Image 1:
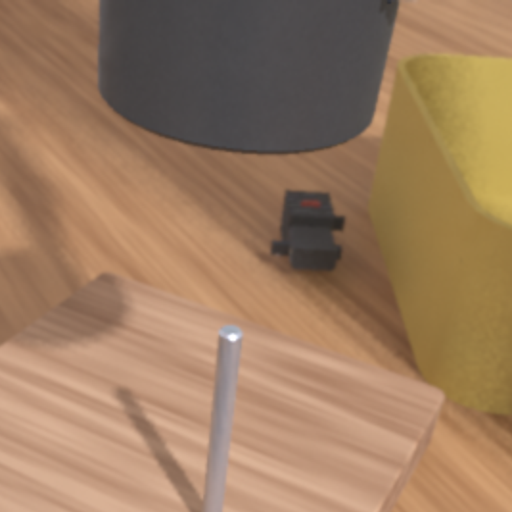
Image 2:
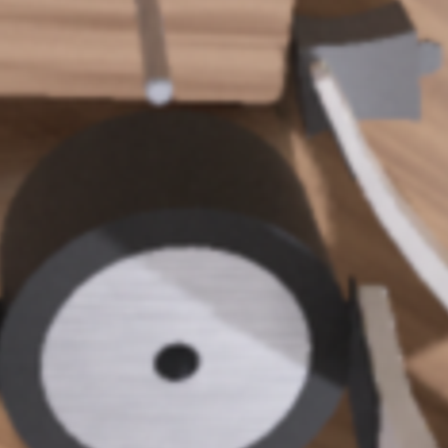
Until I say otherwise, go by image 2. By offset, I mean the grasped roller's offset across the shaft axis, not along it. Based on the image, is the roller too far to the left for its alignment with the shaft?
Yes
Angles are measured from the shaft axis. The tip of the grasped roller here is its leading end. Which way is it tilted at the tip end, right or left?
left
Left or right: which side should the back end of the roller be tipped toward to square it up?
Left
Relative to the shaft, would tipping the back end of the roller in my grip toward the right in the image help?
No
